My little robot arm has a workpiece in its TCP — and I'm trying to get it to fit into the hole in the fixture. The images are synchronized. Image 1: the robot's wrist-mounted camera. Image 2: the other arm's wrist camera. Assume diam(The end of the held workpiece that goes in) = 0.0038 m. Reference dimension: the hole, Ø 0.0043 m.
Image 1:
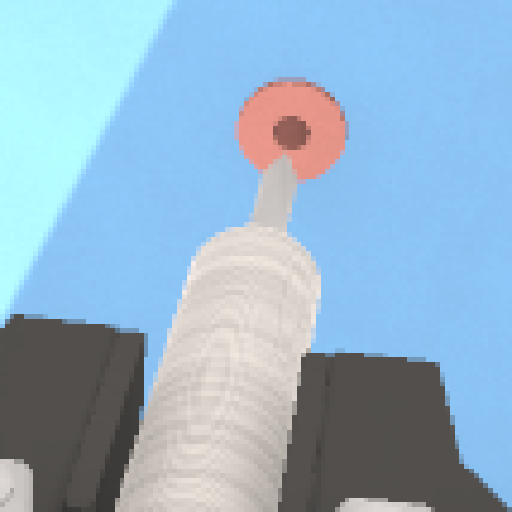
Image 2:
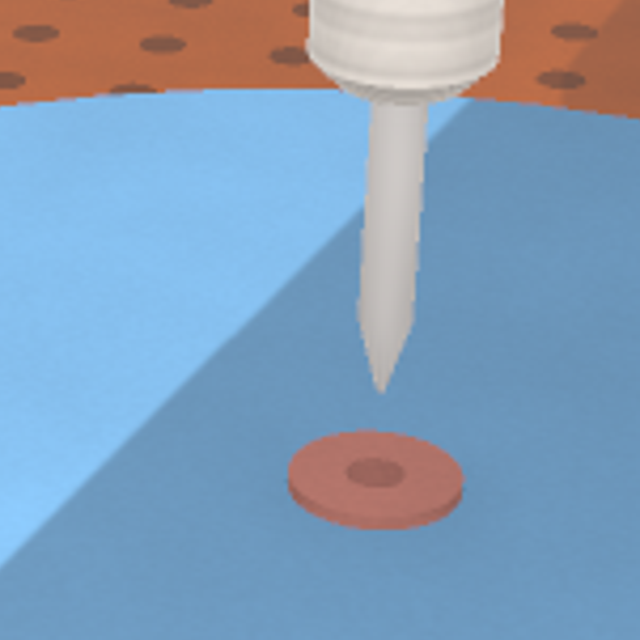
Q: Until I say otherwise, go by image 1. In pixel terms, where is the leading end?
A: (285, 155)
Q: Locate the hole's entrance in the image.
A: (291, 132)
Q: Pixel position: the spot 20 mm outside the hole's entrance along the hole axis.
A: (270, 222)
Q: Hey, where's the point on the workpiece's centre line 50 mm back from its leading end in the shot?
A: (215, 448)
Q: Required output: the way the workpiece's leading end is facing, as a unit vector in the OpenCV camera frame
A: [0.01, -0.34, 0.94]
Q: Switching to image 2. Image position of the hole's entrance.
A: (375, 472)
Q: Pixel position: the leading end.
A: (380, 390)
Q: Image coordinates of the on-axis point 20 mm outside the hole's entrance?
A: (392, 222)
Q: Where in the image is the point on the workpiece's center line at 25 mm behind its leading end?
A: (402, 63)
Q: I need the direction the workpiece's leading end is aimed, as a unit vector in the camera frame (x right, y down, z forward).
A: [0.02, 0.87, 0.50]
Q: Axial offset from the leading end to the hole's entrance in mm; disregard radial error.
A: 6 mm
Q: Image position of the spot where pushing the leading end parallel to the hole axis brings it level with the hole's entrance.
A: (375, 469)
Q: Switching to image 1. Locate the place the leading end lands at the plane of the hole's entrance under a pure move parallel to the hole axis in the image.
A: (291, 128)
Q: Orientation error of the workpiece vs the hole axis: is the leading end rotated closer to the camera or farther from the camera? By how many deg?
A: 0.0°
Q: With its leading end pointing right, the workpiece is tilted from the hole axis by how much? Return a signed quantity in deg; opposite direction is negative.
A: 0.0
